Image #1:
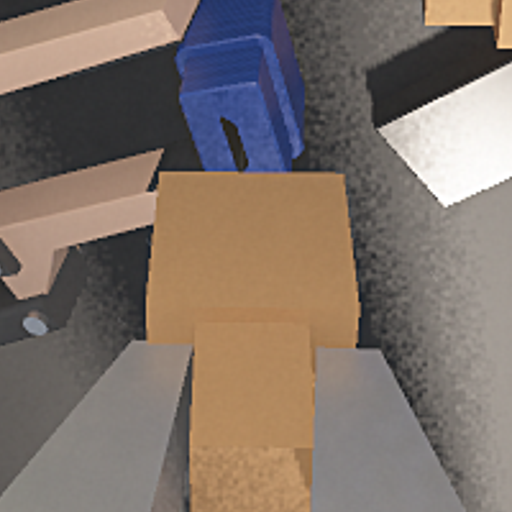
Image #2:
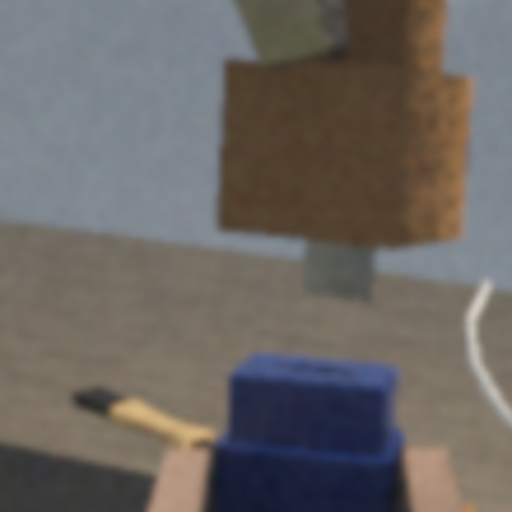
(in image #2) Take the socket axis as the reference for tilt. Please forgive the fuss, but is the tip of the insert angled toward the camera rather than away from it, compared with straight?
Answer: Yes
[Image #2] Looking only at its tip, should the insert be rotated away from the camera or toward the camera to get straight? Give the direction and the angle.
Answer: Away from the camera, 3°
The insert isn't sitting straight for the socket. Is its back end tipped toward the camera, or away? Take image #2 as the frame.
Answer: Away
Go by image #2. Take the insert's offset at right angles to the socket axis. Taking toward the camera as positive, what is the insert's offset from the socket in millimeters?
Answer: -1.4 mm
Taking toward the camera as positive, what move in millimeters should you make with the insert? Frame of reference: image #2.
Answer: 1.4 mm
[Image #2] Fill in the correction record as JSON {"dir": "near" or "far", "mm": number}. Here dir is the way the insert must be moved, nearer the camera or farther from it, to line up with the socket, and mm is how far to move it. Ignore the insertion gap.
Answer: {"dir": "near", "mm": 1.4}
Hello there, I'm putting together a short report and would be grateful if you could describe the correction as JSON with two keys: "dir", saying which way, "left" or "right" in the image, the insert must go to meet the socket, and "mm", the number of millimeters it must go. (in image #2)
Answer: {"dir": "left", "mm": 2.5}
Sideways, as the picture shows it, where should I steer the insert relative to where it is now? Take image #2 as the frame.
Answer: Further left
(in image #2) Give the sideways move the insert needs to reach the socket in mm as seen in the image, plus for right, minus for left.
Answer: -2.5 mm
